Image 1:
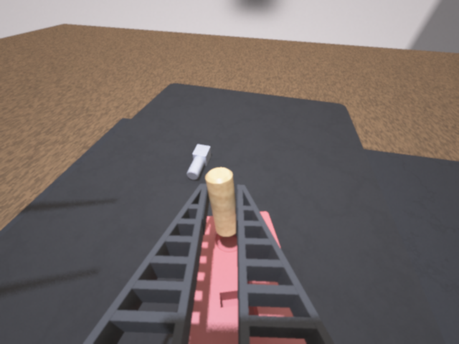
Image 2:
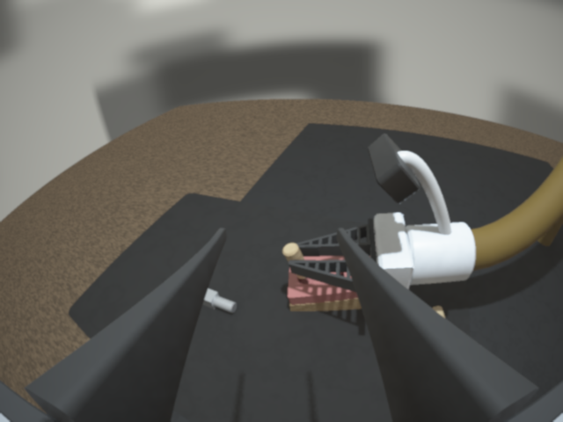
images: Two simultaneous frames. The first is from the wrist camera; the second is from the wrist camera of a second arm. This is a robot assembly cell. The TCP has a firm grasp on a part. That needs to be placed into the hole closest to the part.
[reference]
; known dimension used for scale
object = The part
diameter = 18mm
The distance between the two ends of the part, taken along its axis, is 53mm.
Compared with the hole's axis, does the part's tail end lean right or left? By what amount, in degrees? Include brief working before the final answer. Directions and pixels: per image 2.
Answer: Leading end at (303, 273)
50 mm back along its center line: (290, 250)
If it were straight, that would be at (296, 245)
The difference has a component of 7.1 px left
At about 0.9 px/mm, that's 7.1 / 0.9 = 7.9 mm
Its tail end leans asin(7.9 / 50) = 9° that way, so its leading end points right
So: left, 9 degrees
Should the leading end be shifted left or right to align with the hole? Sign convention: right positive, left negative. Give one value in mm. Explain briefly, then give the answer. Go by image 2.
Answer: Leading end at (303, 273), hole at (306, 276)
Gap along the axis ≈ 8.9 mm
Pushed straight in, it lands at (304, 277)
Its miss has a component of 1.9 px left
Scale that way ≈ 0.79 px/mm
Offset = 1.9 / 0.79 = 2.4 mm
So: +2.4
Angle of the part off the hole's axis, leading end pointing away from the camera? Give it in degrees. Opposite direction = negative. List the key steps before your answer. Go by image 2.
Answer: Leading end at (303, 273)
50 mm back along its center line: (290, 250)
If it were straight, that would be at (296, 245)
The difference has a component of 2.4 px toward the camera
At about 0.62 px/mm, that's 2.4 / 0.62 = 3.9 mm
Its tail end leans asin(3.9 / 50) = 4° that way, so its leading end points away from the camera
So: +4
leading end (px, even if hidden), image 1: (227, 229)
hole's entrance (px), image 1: (229, 237)
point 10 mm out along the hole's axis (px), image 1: (229, 230)
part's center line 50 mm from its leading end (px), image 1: (219, 176)
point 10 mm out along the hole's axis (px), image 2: (305, 271)
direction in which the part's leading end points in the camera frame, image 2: [0.36, 0.70, 0.62]
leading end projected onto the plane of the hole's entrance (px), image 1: (227, 235)
